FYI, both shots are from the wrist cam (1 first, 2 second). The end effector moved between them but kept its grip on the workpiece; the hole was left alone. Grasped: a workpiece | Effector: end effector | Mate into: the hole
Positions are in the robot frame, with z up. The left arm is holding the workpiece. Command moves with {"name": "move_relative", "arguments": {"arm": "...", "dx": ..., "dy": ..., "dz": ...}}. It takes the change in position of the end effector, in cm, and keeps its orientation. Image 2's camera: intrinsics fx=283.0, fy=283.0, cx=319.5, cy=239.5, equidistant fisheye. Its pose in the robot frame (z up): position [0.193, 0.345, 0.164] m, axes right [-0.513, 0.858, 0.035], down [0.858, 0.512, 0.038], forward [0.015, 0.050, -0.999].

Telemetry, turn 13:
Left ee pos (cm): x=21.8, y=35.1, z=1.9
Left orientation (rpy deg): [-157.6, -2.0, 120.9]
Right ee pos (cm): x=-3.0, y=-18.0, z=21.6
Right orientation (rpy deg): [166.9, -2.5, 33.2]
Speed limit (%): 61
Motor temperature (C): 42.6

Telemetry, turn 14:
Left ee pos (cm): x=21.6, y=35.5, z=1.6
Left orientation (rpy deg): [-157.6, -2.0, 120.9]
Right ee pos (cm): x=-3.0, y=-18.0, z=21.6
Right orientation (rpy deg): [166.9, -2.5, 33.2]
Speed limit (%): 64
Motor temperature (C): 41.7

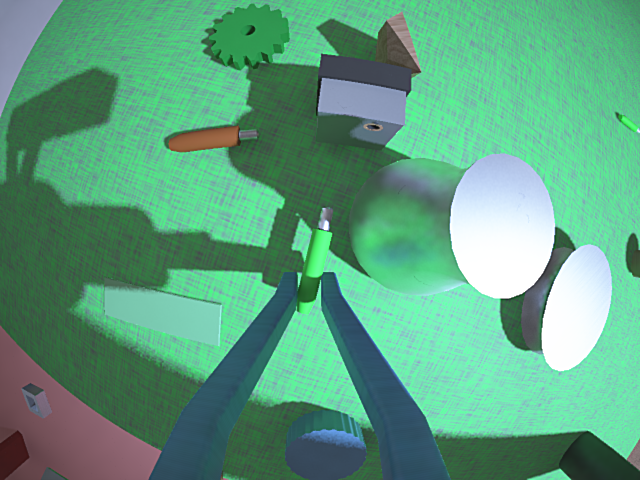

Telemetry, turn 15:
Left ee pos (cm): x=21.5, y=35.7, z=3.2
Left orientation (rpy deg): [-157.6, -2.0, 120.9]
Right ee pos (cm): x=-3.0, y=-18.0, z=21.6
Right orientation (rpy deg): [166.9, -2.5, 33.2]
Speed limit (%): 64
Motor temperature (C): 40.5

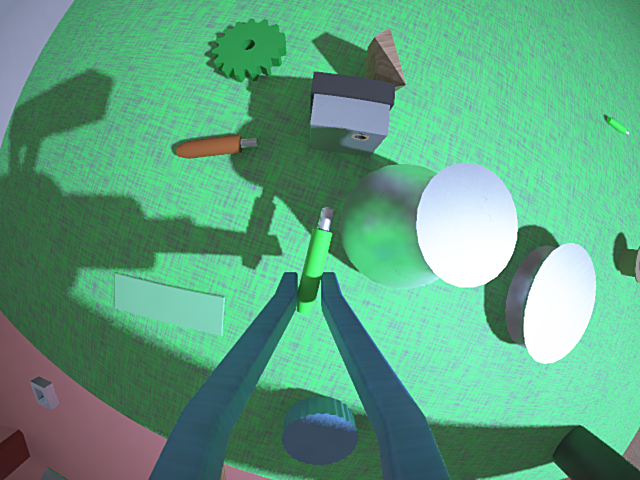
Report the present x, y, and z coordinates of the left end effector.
x=21.5, y=35.7, z=3.2
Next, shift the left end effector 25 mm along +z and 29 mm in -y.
{"name": "move_relative", "arguments": {"arm": "left", "dx": 0.0, "dy": -2.9, "dz": 2.5}}
